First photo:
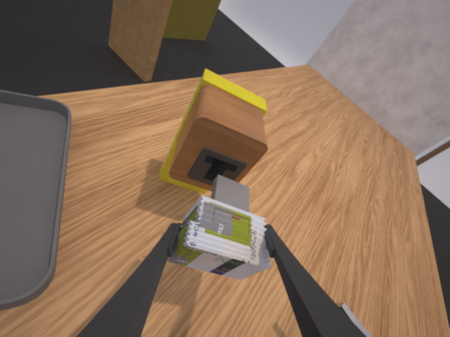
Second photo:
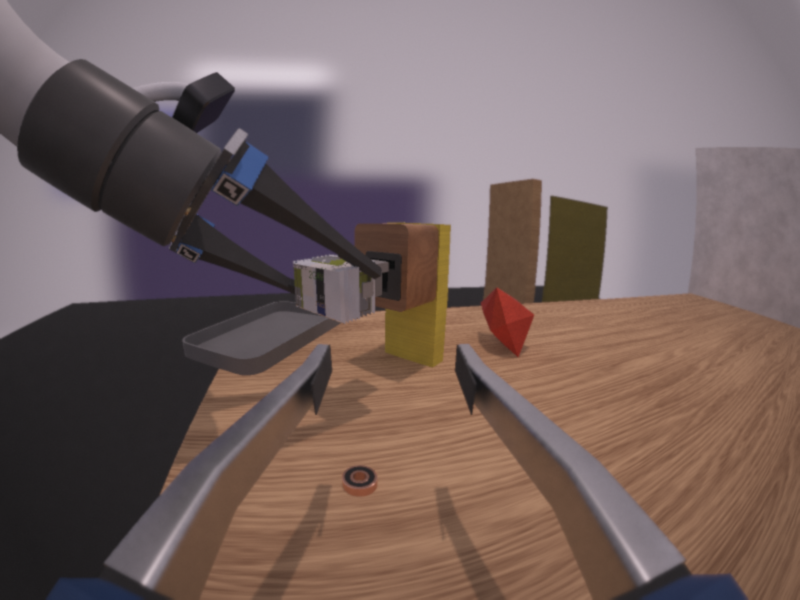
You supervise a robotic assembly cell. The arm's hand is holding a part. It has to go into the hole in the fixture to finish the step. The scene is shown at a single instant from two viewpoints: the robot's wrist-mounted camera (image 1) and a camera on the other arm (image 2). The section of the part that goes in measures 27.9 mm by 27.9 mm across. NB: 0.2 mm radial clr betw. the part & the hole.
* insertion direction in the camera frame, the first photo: [0.03, -0.74, 0.67]
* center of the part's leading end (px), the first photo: (225, 189)
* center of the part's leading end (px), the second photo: (376, 277)
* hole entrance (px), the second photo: (381, 275)
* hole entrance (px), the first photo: (216, 171)
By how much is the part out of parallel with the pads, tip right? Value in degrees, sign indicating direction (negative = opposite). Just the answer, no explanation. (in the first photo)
+5
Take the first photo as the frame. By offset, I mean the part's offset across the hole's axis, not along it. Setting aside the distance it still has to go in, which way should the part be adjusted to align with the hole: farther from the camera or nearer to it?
Nearer
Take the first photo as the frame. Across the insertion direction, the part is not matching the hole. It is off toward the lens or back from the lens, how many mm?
Back from the lens, 2.1 mm.
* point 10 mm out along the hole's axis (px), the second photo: (374, 276)
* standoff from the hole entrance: 17.5 mm
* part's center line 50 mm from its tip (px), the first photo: (219, 248)
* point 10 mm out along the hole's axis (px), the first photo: (215, 180)
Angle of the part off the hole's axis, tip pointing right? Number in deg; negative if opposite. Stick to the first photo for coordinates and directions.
+3
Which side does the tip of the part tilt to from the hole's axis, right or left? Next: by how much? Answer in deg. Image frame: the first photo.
right, 3 deg
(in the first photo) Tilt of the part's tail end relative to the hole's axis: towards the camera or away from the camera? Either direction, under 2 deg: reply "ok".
ok
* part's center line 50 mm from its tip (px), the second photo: (327, 287)
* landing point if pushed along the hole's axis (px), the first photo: (226, 173)
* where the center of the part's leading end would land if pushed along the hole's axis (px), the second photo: (389, 274)
